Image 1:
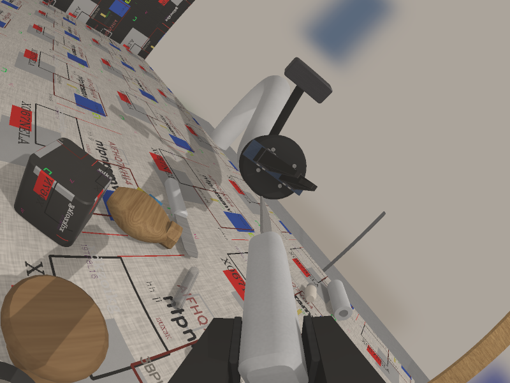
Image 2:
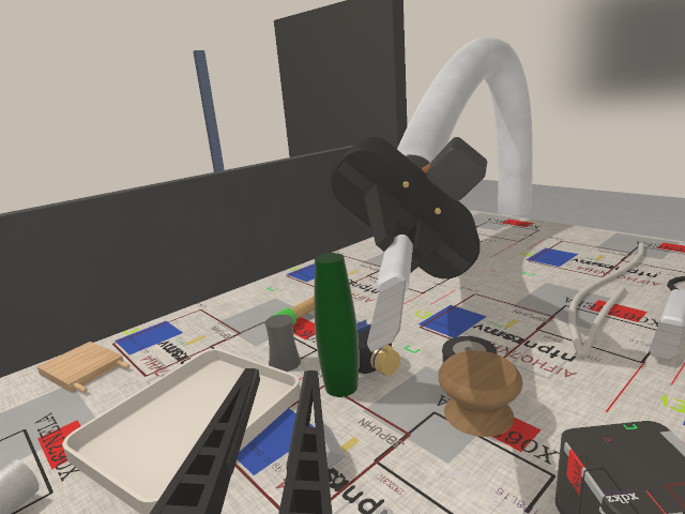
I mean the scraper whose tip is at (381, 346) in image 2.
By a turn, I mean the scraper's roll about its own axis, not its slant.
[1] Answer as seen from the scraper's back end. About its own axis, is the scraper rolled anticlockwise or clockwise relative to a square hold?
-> anticlockwise
